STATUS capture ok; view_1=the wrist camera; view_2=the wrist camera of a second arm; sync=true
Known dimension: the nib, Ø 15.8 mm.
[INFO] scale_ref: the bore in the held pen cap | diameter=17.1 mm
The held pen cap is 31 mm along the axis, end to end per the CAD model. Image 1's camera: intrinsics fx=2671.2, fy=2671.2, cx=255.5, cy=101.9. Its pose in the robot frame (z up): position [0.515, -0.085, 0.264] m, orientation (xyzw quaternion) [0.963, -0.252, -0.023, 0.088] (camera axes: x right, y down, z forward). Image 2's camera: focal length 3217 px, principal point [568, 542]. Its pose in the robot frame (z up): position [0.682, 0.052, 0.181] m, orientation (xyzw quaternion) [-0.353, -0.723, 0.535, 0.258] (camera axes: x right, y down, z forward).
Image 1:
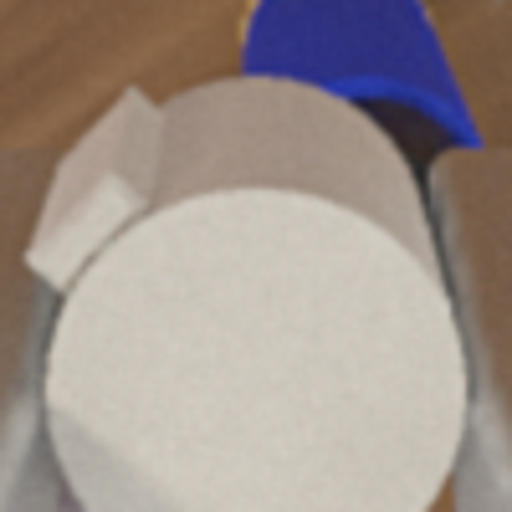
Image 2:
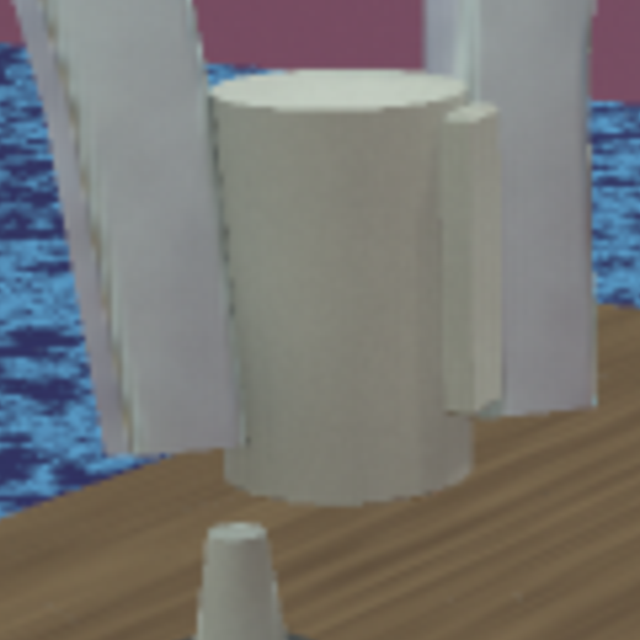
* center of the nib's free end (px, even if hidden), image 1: [386, 301]
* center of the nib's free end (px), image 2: [236, 531]
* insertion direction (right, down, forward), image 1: [0.00, -0.18, 0.98]
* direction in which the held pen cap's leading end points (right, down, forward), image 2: [0.00, 0.96, 0.29]
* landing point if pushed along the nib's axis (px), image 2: [349, 536]
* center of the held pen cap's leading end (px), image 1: [256, 243]
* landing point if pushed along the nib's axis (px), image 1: [256, 222]
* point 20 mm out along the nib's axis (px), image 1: [404, 395]
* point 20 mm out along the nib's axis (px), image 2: [228, 292]
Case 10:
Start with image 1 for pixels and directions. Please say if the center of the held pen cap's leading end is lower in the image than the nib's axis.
no
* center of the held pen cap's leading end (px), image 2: [348, 471]
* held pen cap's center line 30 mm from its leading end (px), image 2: [338, 101]
